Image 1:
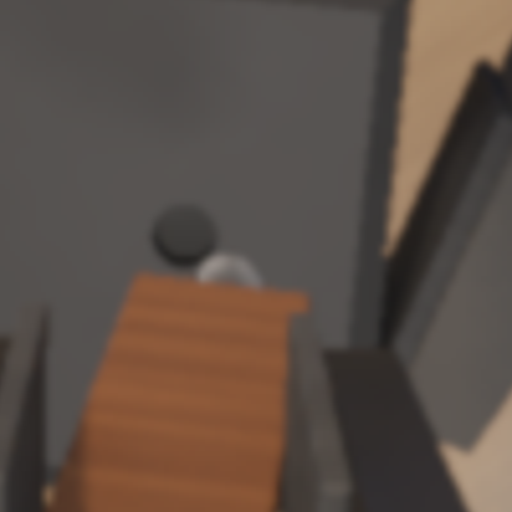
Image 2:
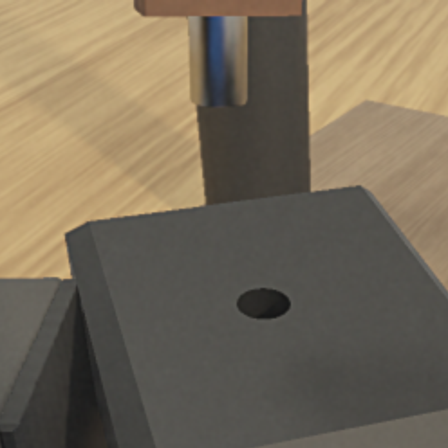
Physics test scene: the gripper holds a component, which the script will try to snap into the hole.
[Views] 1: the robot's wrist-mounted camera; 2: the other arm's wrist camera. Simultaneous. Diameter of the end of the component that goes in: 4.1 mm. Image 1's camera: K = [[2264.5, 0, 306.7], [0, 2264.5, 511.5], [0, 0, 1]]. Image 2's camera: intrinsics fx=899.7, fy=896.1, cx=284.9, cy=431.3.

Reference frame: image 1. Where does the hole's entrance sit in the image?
(184, 236)

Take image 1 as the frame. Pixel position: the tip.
(228, 285)

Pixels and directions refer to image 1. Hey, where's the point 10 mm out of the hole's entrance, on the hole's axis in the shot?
(180, 255)

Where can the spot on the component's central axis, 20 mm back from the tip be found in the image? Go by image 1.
(196, 403)

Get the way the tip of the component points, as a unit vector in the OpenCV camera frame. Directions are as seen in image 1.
[0.06, -0.42, 0.90]

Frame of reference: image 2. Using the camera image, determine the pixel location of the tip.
(218, 101)

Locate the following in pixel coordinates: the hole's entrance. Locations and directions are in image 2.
(263, 303)

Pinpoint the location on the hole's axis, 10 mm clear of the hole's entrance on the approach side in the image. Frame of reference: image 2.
(264, 198)

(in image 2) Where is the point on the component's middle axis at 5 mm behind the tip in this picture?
(217, 26)

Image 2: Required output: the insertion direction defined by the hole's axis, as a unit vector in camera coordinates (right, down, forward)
[-0.02, 0.73, 0.68]

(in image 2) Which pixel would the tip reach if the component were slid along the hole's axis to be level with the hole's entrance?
(224, 305)

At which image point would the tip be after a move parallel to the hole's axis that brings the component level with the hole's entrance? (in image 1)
(230, 248)

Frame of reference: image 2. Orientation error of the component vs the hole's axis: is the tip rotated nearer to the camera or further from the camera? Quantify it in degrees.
Nearer, 11.7°

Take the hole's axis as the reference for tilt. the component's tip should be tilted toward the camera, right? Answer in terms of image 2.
no
